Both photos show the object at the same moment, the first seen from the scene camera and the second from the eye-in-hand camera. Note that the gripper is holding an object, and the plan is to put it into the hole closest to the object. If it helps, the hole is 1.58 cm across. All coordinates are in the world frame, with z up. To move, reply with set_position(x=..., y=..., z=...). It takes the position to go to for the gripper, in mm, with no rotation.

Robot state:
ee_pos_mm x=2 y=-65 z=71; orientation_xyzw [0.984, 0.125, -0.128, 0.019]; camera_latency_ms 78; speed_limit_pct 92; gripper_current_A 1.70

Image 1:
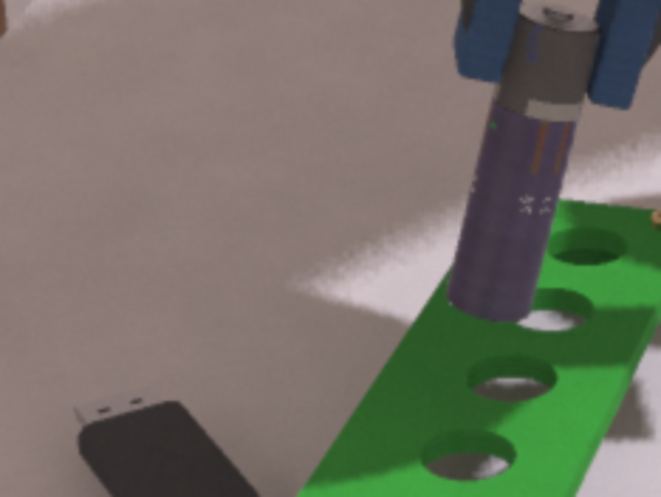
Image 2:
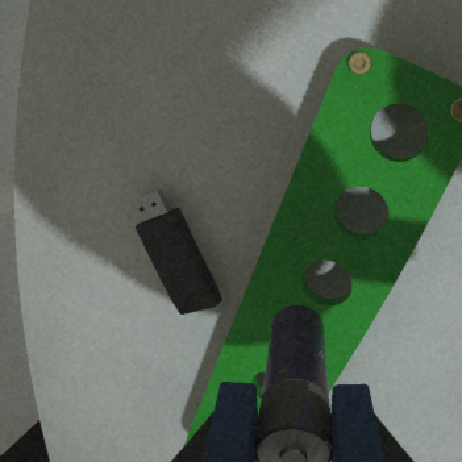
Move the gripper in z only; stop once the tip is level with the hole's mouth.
set_position(x=2, y=-65, z=54)
